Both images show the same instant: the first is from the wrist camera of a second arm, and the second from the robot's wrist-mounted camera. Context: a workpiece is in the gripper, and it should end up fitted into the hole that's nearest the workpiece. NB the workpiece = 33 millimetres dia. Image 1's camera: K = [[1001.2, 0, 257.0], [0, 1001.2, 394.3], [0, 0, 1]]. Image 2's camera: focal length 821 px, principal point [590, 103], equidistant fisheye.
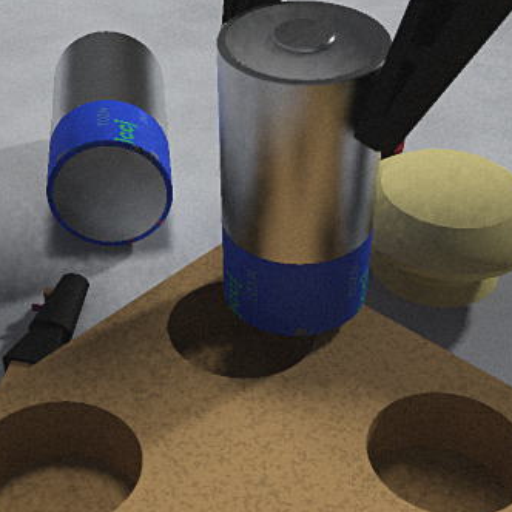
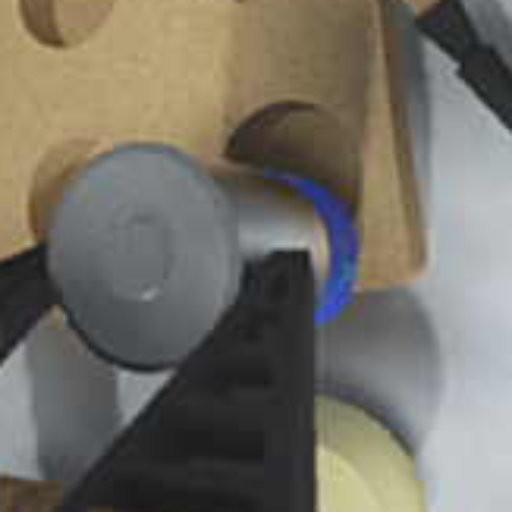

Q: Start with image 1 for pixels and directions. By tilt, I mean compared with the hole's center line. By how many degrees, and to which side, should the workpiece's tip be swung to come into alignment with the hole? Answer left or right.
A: 3 degrees, left

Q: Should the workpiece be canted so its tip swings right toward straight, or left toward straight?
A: Left

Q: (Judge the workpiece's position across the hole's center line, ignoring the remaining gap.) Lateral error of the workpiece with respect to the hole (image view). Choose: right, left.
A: Right

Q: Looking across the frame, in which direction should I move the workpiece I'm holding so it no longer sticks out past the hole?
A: To the left.

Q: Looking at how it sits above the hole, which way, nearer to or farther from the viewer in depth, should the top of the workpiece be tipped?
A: Away from the viewer

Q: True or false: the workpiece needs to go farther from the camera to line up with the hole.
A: False

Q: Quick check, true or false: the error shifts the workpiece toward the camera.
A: False

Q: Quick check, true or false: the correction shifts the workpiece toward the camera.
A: True
